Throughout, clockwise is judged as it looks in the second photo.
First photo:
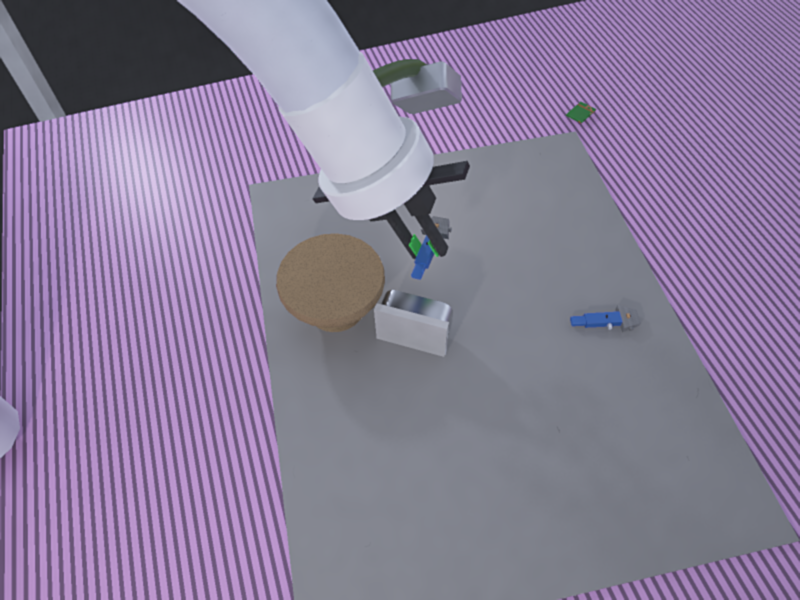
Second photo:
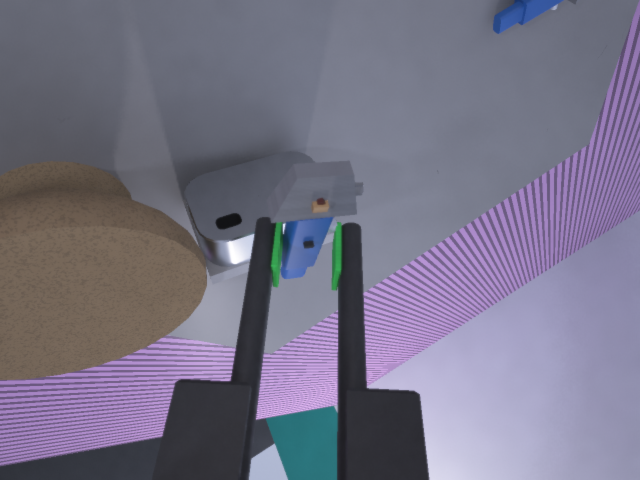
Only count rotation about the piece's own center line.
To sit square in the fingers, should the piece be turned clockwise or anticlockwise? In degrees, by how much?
Clockwise, 16°
